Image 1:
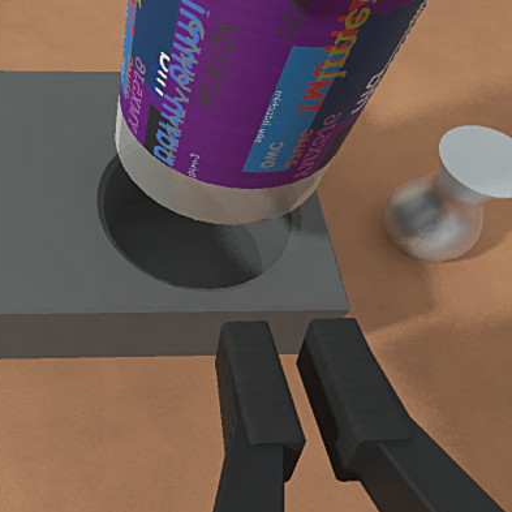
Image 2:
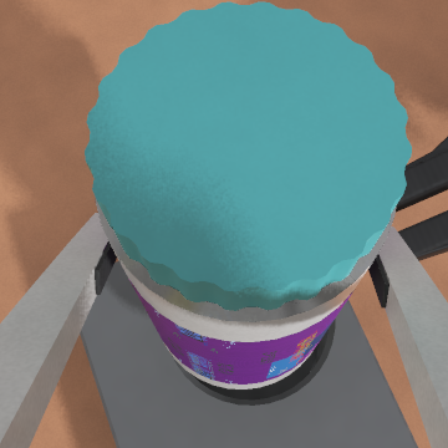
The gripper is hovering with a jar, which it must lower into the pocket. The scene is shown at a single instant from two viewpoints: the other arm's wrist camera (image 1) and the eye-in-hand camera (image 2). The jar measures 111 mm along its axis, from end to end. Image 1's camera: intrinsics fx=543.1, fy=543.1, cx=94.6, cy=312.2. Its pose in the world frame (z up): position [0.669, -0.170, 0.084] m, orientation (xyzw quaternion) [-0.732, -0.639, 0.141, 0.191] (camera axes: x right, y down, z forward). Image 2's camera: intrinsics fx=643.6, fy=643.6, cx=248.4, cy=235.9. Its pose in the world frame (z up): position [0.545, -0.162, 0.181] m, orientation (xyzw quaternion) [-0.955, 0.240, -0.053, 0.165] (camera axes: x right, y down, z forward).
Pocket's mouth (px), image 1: (198, 202)
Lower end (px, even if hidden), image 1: (217, 145)
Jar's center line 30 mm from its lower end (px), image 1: (251, 42)
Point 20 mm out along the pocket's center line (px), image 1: (215, 153)
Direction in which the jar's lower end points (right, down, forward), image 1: [-0.04, 0.46, 0.89]
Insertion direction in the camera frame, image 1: [-0.04, 0.46, 0.89]
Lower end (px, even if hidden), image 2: (240, 303)
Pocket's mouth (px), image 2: (249, 317)
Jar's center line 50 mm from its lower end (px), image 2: (243, 255)
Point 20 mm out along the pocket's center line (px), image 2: (251, 303)
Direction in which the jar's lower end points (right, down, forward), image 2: [-0.02, 0.34, 0.94]
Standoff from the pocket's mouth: 0.0196 m
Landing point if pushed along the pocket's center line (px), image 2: (240, 317)
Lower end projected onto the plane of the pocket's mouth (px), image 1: (201, 194)
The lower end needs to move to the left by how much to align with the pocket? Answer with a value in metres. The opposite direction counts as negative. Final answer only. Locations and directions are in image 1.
0.0000
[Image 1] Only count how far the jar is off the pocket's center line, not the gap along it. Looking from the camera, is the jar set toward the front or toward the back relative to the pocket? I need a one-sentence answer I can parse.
It is set toward the back.
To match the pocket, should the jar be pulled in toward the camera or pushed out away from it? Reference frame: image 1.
Pulled in
